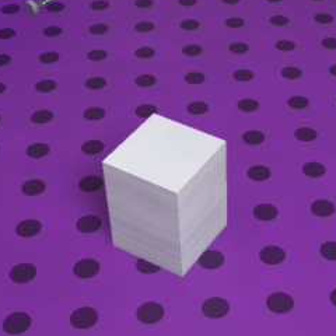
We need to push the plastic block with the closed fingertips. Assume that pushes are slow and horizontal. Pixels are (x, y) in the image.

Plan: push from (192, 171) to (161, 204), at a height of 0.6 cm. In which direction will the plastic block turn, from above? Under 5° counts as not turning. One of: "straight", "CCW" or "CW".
CCW
